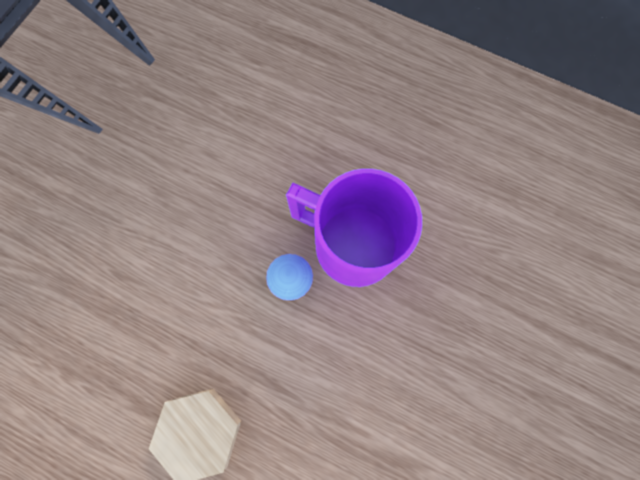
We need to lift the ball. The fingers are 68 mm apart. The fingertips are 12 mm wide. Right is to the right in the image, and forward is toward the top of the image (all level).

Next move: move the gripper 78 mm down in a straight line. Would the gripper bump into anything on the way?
No
